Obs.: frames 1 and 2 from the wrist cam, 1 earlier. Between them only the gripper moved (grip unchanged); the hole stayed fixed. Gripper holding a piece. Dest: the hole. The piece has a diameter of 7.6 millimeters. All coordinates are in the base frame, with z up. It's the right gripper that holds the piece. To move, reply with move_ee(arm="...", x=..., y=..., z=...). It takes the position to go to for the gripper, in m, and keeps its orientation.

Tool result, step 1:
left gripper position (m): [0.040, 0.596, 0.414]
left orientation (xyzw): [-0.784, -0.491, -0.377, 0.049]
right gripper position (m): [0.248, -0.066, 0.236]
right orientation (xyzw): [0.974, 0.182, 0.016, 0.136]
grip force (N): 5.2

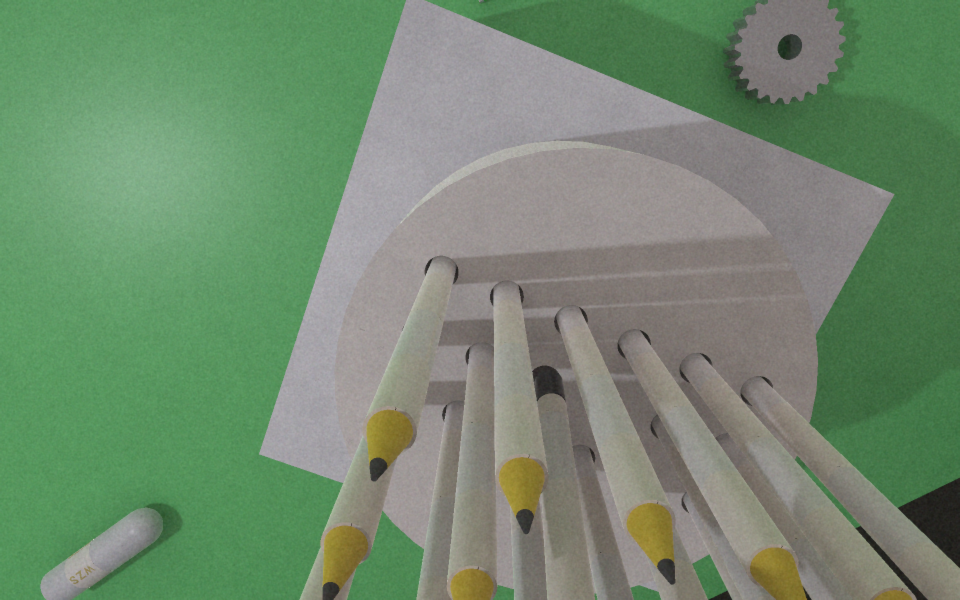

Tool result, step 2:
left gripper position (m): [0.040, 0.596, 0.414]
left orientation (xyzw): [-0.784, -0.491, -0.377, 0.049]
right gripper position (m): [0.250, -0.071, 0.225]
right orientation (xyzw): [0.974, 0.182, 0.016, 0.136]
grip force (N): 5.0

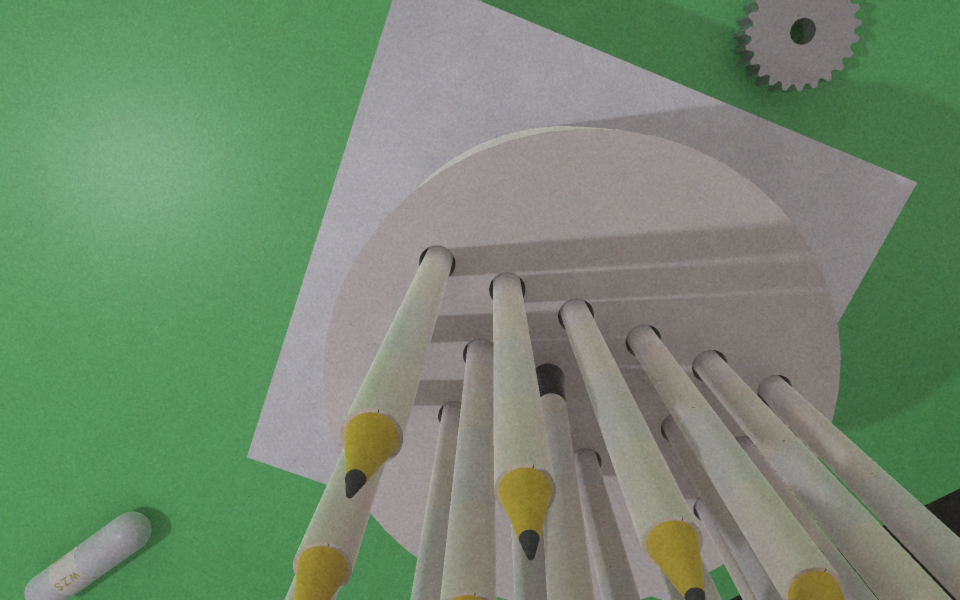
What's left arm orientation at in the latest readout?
[-0.784, -0.491, -0.377, 0.049]

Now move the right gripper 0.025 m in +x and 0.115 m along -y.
move_ee(arm="right", x=0.275, y=-0.186, z=0.225)
